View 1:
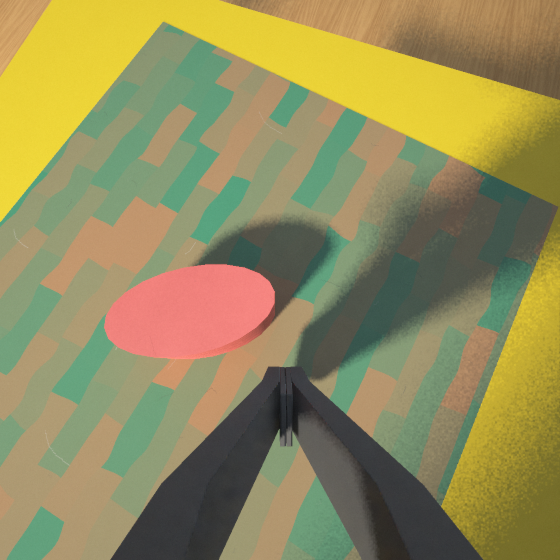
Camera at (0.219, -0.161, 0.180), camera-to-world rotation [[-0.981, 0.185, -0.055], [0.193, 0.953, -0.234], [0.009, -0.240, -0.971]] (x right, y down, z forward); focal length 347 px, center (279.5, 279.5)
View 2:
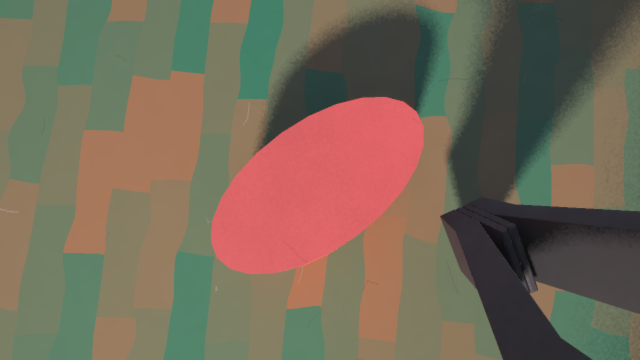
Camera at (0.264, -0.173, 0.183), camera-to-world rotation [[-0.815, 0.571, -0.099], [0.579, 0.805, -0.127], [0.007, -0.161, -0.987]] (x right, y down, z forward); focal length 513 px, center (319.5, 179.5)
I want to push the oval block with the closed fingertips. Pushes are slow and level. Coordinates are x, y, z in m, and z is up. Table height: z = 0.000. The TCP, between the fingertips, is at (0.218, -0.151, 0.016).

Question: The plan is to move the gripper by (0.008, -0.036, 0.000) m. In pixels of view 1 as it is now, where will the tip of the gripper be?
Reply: (254, 313)

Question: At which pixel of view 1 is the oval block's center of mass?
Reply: (200, 315)

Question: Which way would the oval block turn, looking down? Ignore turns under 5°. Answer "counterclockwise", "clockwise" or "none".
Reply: counterclockwise

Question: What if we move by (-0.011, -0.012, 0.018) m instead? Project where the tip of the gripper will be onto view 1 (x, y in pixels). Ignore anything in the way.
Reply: (306, 355)

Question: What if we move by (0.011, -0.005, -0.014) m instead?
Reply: (259, 379)

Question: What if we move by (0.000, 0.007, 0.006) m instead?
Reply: (288, 405)

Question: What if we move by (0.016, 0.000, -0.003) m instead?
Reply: (250, 394)

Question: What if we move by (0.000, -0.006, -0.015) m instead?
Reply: (281, 374)
